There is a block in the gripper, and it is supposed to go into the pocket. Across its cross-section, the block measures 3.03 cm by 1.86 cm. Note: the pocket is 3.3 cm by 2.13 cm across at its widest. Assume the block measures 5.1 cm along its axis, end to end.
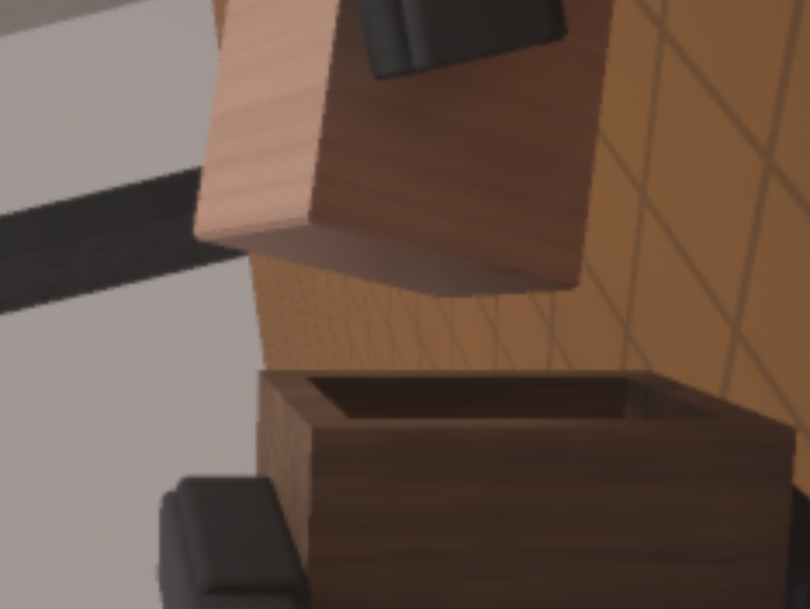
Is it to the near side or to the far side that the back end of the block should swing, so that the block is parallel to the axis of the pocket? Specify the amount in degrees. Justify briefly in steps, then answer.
If it were straight, the block would be seen about 85° from end-on
It's seen about 100° from end-on
Its back end leans 100 - 85 = 15° to the far side, so its leading end points to the near side
=> near side, 15 degrees
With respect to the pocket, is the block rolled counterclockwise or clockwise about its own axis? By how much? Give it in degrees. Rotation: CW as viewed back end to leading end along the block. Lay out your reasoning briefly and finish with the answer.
Across its leading end, its midline runs from x=251, y=232 to x=501, y=294
Matched to the pocket, that would run from x=227, y=240 to x=536, y=289
So it's rolled about 24° counterclockwise
=> counterclockwise, 24 degrees
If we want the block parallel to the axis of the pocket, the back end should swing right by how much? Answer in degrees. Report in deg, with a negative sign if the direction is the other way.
-5
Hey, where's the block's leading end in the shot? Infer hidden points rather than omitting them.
x=382, y=265
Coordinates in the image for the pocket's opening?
x=498, y=396
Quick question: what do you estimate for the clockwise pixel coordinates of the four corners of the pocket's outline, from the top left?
x=304, y=377, x=626, y=377, x=725, y=418, x=349, y=418
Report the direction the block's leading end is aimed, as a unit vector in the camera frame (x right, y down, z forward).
[-0.16, 0.98, -0.09]
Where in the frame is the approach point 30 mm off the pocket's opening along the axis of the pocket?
x=513, y=75
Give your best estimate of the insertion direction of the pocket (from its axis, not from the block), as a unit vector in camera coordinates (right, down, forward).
[0.00, 0.99, 0.14]
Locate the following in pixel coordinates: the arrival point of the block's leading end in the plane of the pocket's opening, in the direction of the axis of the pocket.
x=377, y=397
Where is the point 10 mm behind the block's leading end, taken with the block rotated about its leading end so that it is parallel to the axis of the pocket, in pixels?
x=385, y=157
